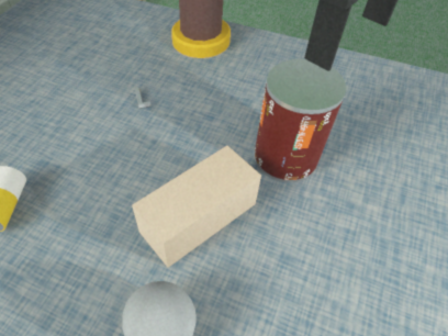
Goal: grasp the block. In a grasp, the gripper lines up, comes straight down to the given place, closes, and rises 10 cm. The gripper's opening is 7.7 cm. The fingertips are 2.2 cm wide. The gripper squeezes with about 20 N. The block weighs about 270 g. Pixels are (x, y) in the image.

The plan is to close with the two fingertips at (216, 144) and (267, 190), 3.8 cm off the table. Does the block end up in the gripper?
Yes.
